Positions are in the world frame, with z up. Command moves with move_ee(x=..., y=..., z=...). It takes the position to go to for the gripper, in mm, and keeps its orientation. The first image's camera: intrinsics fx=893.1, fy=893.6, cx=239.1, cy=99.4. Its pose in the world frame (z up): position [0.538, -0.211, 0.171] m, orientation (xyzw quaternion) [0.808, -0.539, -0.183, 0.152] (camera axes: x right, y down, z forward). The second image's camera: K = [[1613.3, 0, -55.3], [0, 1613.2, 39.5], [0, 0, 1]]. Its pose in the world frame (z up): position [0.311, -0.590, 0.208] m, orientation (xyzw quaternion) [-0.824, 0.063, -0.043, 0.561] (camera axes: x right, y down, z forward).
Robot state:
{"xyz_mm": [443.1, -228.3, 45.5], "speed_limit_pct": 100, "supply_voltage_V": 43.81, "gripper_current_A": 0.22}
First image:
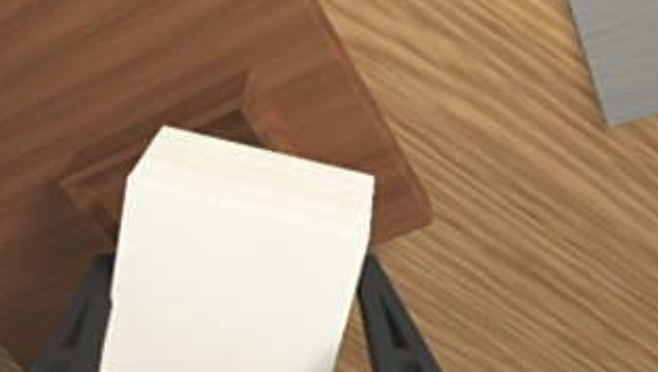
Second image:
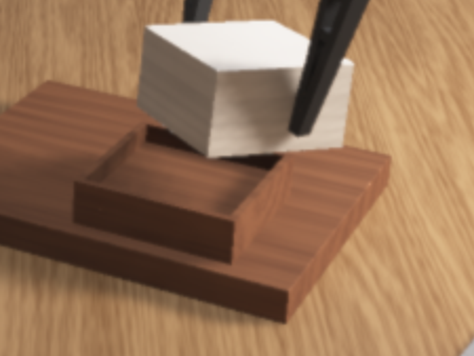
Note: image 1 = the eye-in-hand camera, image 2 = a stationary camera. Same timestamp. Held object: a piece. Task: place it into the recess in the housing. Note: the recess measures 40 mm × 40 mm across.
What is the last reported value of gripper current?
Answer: 0.22 A
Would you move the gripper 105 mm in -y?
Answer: move_ee(x=443.1, y=-333.3, z=45.5)
